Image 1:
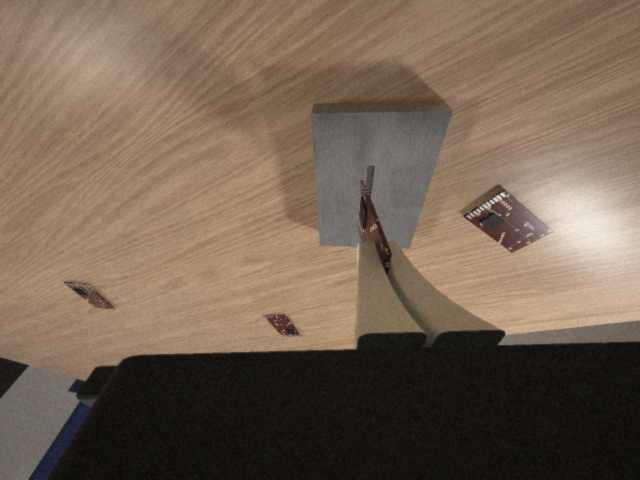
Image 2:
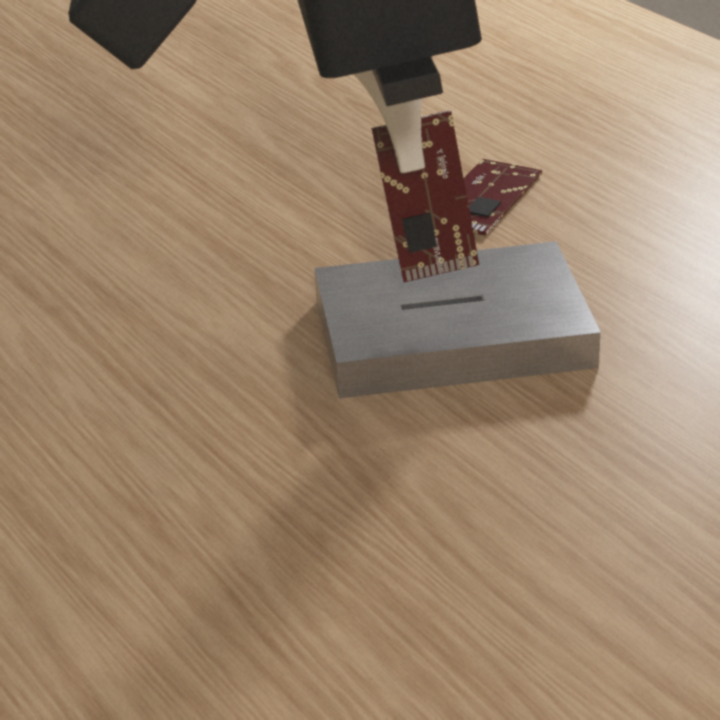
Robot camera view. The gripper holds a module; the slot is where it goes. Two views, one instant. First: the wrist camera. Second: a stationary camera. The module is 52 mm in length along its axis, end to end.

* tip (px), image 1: [360, 203]
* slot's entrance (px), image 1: [368, 189]
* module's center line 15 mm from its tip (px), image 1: [365, 220]
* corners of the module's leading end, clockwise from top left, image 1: [360, 179], [363, 179], [360, 224], [356, 224]
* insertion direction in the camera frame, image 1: [0.09, -0.71, 0.70]
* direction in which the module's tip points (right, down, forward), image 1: [-0.01, -0.61, 0.79]
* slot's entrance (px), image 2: [441, 301]
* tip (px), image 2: [441, 273]
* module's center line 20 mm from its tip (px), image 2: [429, 215]
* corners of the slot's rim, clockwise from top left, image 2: [400, 303], [481, 294], [483, 300], [402, 309]
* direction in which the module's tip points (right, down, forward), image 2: [0.20, 0.86, 0.47]
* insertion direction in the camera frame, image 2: [0.04, 0.83, 0.55]
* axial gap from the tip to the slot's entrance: 13.5 mm
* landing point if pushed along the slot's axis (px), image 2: [441, 309]
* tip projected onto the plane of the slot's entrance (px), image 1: [359, 187]
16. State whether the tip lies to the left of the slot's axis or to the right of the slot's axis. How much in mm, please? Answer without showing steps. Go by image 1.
4.6 mm left
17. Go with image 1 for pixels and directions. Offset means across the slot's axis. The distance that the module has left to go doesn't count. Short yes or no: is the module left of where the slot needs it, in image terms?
Yes
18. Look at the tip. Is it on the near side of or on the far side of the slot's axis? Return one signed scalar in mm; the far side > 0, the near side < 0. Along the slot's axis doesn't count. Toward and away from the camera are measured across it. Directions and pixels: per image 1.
-1.5
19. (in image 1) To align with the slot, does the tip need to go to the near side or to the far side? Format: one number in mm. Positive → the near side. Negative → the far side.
-1.5
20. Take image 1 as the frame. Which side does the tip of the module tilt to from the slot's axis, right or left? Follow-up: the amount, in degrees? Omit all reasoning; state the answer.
7.3 degrees left
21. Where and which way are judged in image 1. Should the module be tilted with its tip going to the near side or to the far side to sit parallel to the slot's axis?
near side
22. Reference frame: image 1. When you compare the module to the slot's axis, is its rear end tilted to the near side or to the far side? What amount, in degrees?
7.1 degrees to the near side
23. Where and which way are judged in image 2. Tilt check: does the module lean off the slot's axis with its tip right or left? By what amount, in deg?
8.9 degrees right
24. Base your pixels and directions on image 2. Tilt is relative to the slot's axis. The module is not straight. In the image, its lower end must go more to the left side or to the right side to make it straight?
left
